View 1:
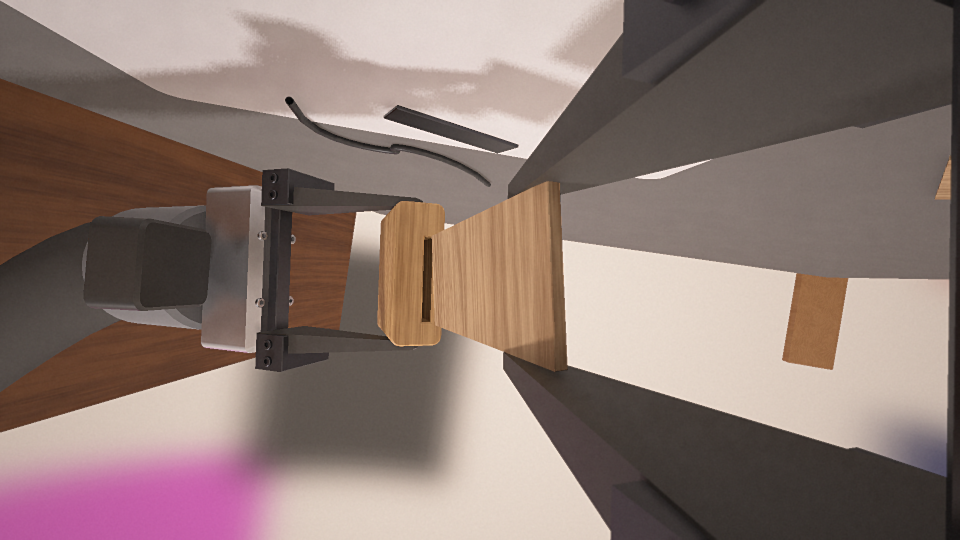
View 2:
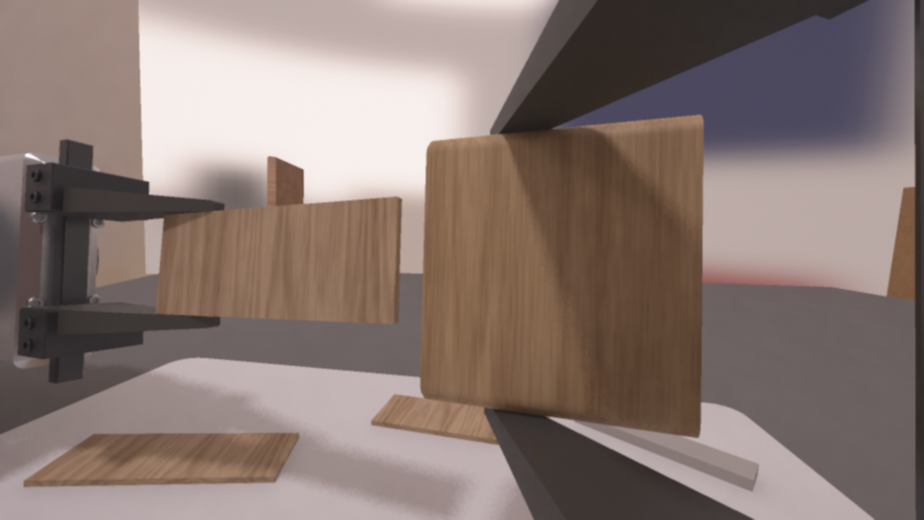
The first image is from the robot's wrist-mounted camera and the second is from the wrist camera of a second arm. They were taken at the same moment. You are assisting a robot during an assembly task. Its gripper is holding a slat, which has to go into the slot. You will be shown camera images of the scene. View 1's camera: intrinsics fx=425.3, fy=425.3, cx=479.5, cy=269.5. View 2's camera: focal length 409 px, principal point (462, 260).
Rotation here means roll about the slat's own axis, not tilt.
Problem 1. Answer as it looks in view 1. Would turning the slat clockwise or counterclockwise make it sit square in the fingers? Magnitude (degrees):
clockwise, 4 deg

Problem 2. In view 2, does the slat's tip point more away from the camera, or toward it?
toward
